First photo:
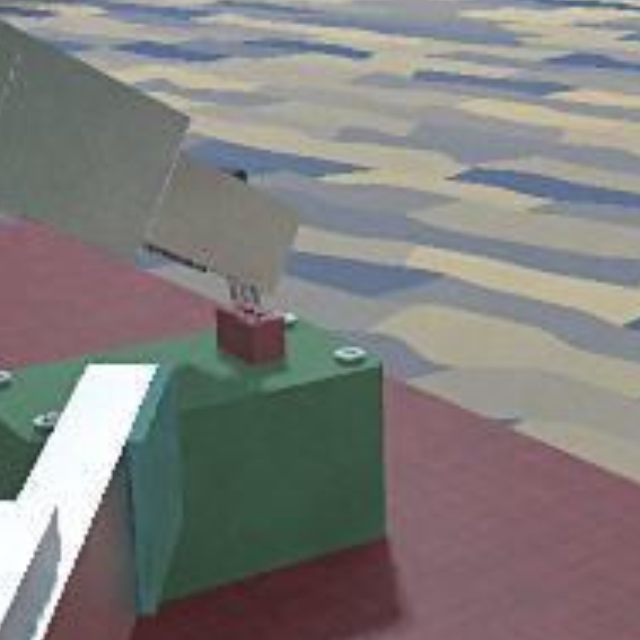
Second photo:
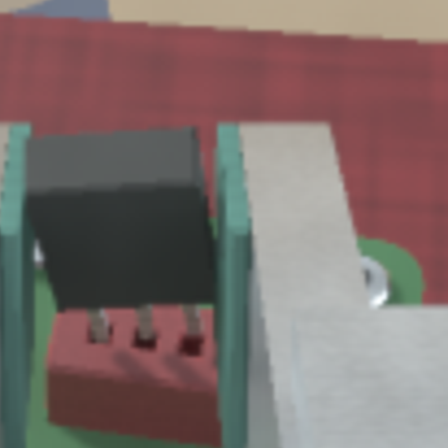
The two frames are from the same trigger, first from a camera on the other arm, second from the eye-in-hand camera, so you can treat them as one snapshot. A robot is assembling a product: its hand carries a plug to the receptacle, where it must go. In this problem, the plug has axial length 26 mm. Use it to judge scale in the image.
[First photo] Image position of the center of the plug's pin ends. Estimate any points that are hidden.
(246, 302)
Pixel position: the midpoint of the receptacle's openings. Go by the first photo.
(249, 311)
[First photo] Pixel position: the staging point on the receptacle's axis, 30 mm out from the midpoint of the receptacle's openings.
(241, 153)
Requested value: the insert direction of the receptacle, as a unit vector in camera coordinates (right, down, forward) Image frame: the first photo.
[0.01, 0.93, 0.36]
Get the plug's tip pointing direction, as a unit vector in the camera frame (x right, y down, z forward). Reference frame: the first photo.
[0.17, 0.92, 0.36]
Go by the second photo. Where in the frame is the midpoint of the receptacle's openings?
(145, 338)
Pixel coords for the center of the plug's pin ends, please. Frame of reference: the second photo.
(148, 331)
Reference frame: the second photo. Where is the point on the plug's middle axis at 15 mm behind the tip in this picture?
(127, 235)
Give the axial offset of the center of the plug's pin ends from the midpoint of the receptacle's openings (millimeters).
1.9
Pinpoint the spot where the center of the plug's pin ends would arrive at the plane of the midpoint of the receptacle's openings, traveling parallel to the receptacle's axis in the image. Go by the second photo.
(148, 345)
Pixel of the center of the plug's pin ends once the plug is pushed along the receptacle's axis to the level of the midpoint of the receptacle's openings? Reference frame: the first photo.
(247, 312)
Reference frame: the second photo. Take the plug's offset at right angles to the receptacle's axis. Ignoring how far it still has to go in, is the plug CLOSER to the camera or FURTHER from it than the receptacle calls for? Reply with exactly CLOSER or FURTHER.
CLOSER
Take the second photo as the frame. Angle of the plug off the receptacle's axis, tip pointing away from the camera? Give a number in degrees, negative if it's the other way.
7.4
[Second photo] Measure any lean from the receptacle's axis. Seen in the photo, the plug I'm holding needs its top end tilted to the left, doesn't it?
No
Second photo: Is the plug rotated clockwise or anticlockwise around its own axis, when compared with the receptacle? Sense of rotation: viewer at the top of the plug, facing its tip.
anticlockwise
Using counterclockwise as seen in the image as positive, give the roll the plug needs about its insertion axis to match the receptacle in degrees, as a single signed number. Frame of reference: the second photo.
-9.3
